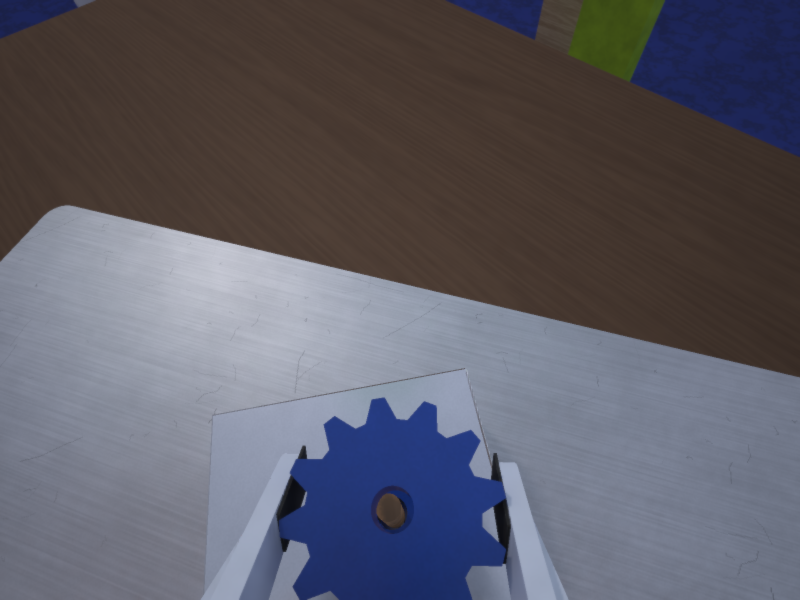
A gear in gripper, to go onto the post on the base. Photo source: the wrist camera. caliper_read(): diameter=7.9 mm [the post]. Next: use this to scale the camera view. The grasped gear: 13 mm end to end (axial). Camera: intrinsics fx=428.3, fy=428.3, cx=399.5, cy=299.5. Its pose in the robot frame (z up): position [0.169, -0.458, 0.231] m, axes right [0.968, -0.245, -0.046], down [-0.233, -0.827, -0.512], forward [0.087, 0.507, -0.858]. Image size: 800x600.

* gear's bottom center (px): (395, 511)
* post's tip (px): (388, 507)
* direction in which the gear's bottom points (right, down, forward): [0.05, 0.48, 0.88]
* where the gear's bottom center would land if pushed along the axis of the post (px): (398, 516)
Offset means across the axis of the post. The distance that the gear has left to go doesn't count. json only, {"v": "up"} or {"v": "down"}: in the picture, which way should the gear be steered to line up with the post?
{"v": "up"}
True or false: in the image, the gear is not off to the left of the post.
True
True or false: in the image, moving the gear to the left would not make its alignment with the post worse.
True
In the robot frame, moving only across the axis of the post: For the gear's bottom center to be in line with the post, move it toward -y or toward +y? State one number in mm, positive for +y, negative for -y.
3.2
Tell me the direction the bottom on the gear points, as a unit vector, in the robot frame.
[0.02, 0.04, -1.00]
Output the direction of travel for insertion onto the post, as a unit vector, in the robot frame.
[0.00, 0.00, -1.00]
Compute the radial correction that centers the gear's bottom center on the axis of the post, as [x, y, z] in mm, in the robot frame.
[-2.5, 3.2, 0.0]
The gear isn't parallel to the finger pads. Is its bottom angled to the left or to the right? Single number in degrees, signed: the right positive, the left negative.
0
